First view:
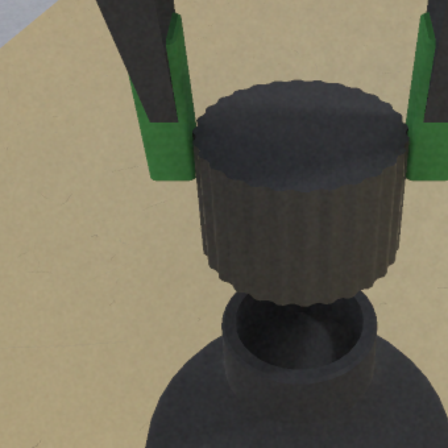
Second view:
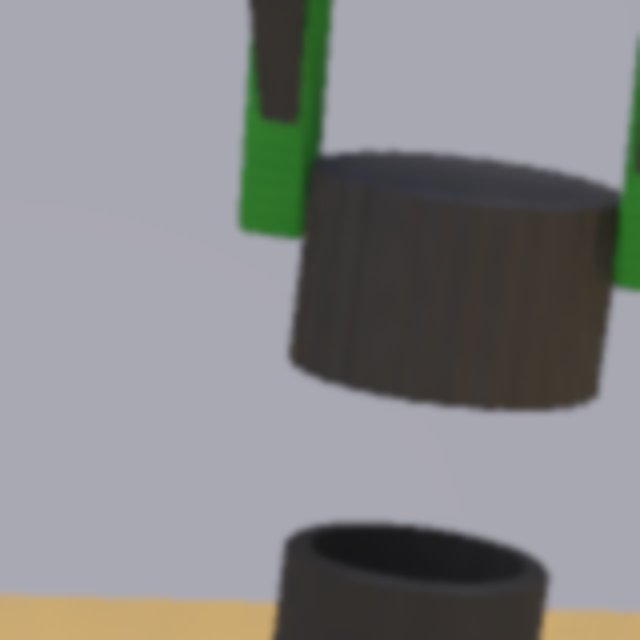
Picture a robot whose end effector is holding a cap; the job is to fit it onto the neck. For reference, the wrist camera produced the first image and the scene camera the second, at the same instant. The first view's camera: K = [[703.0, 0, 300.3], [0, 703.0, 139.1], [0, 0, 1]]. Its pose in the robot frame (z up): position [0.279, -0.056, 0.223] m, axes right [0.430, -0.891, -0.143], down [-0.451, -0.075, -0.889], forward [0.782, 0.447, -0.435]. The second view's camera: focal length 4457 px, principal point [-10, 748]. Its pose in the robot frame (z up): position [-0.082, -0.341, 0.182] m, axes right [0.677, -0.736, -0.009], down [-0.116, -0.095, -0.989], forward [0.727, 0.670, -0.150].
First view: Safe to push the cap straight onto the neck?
Yes. It's lined up and straight, so guide it straight on.
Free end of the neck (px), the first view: [299, 318]
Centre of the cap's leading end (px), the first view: [300, 235]
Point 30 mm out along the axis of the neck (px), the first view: [299, 212]
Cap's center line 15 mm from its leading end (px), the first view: [300, 175]
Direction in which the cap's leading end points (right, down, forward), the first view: [0.00, 0.85, 0.53]
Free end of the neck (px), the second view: [417, 554]
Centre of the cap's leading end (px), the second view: [442, 376]
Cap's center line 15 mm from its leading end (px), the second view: [457, 262]
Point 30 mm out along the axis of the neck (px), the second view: [446, 330]
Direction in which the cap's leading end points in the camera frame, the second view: [-0.10, 0.95, 0.28]
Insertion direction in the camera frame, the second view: [-0.10, 0.95, 0.28]
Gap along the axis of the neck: 24.0 mm
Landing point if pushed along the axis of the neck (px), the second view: [419, 554]
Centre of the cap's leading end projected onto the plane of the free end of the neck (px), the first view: [300, 318]
